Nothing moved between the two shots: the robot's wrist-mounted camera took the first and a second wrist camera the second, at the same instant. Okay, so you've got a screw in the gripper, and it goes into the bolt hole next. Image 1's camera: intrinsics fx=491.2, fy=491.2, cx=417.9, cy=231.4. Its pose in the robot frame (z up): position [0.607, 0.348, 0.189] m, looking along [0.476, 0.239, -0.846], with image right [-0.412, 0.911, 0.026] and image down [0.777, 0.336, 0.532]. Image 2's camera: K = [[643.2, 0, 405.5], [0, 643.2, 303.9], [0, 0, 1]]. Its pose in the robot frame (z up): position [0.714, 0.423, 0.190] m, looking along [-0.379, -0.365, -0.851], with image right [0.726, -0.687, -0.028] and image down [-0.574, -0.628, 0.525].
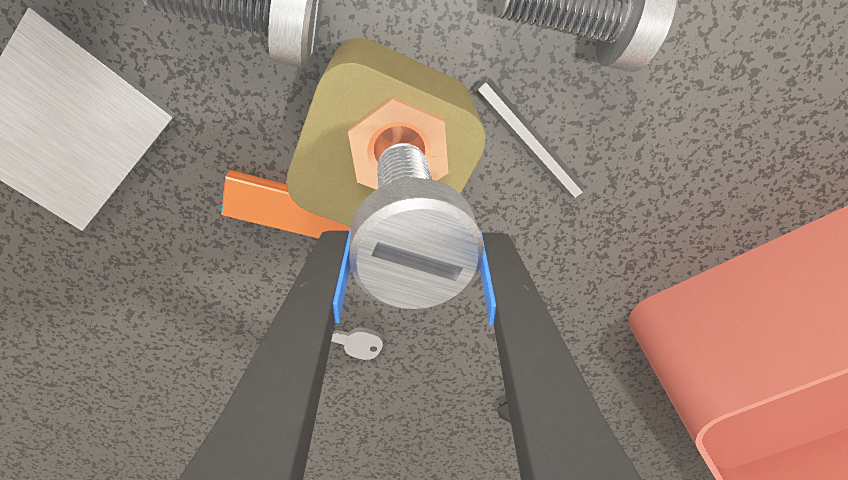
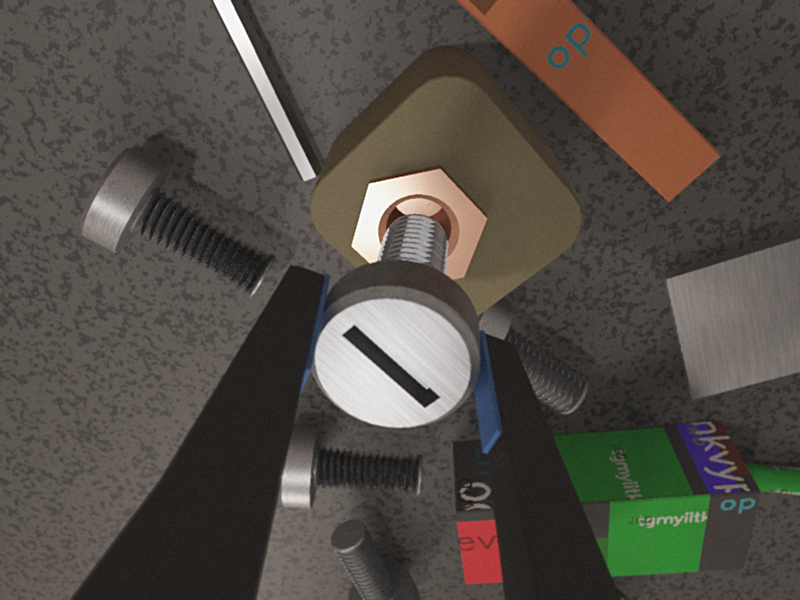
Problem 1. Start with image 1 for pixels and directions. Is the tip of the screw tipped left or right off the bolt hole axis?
Left
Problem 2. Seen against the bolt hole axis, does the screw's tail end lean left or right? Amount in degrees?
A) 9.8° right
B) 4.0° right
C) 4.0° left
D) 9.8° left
B
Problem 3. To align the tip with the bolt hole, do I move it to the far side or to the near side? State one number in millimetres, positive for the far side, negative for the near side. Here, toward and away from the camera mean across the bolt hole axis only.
-1
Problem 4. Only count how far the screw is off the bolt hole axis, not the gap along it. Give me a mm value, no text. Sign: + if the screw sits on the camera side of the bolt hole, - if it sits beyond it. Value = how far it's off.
-1
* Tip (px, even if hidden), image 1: (402, 165)
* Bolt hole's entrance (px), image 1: (399, 153)
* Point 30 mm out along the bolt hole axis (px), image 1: (398, 196)
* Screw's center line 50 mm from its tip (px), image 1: (417, 258)
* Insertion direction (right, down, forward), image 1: [-0.03, -0.53, 0.85]
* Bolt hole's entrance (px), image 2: (418, 232)
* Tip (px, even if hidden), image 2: (416, 242)
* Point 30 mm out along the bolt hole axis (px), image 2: (416, 292)
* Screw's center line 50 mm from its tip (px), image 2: (393, 361)
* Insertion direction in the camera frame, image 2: [0.03, -0.53, 0.85]
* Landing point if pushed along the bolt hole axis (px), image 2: (416, 228)
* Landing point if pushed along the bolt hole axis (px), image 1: (402, 155)
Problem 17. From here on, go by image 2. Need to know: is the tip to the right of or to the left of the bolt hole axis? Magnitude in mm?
Left, 1 mm
